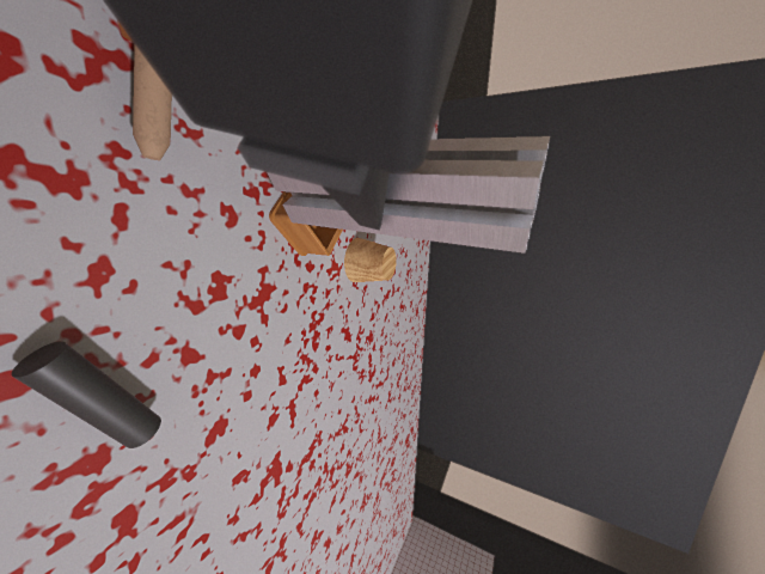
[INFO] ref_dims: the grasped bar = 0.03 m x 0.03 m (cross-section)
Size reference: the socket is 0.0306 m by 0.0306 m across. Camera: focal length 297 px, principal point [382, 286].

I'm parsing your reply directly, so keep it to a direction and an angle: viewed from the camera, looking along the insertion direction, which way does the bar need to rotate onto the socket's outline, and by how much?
counterclockwise 12°

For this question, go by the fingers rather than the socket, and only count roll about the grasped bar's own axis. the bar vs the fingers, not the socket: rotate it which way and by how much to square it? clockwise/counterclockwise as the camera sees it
counterclockwise, 21°

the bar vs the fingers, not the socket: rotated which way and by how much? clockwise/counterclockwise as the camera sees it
clockwise, 21°

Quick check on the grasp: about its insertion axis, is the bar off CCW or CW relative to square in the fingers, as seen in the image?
CW

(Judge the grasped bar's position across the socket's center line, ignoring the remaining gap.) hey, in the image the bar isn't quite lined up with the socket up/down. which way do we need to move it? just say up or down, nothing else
down

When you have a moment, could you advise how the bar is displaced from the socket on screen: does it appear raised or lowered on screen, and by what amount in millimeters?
Raised, 19.1 mm

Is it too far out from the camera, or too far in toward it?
Too far in toward the camera, 32.5 mm.

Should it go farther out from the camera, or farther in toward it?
Farther out from the camera, 32.5 mm.

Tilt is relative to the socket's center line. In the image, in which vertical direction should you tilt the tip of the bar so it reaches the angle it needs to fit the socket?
Down

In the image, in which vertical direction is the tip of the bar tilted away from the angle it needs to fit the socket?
Up

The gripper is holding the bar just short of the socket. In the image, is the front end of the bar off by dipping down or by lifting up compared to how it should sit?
up
